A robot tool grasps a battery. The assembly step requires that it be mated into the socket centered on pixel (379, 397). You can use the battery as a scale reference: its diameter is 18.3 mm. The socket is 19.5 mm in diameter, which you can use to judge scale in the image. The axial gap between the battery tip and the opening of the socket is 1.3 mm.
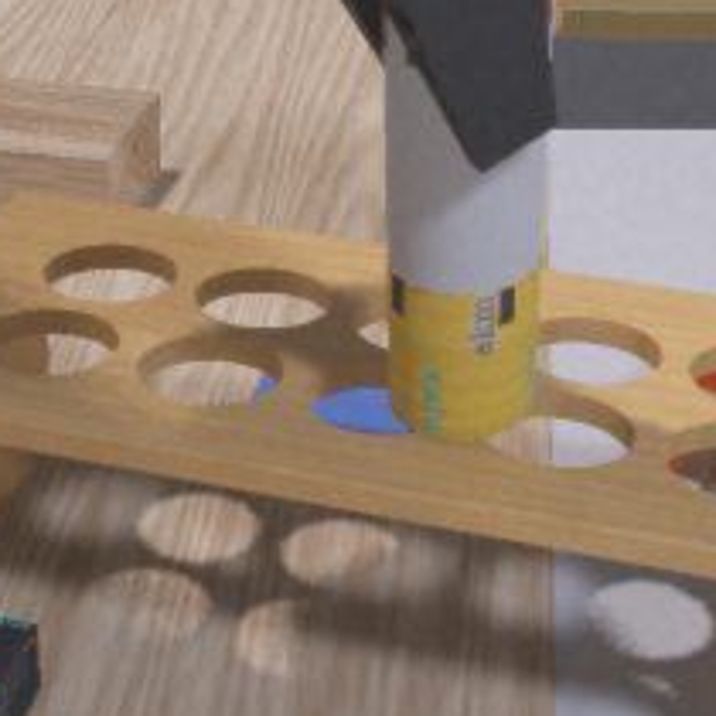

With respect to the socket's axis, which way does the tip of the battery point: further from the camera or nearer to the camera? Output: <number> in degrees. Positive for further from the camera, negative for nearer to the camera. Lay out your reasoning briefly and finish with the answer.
Tip at (461, 399)
30 mm back along its center line: (465, 177)
If it were straight, that would be at (486, 164)
The difference has a component of 11.7 px nearer to the camera
At about 3.29 px/mm, that's 11.7 / 3.29 = 3.6 mm
Its top leans asin(3.6 / 30) = 7° that way, so its tip points further from the camera
So: 7
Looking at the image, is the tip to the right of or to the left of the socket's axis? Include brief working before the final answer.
Tip at (461, 399), socket at (379, 397)
Gap along the axis ≈ 1.3 mm
Pushed straight in, it lands at (460, 408)
Its miss has a component of 81.3 px to the right
Scale that way ≈ 7.85 px/mm
Offset = 81.3 / 7.85 = 10.4 mm
So: Right
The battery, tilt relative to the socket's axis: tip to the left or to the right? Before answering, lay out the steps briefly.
Tip at (461, 399)
30 mm back along its center line: (465, 177)
If it were straight, that would be at (486, 164)
The difference has a component of 20.9 px to the left
At about 8.71 px/mm, that's 20.9 / 8.71 = 2.4 mm
Its top leans asin(2.4 / 30) = 5° that way, so its tip points to the right
So: Right
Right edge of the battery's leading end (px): (534, 399)
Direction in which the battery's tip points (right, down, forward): [0.08, 0.68, 0.73]
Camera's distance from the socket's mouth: 24.0 cm
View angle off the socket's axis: 62°
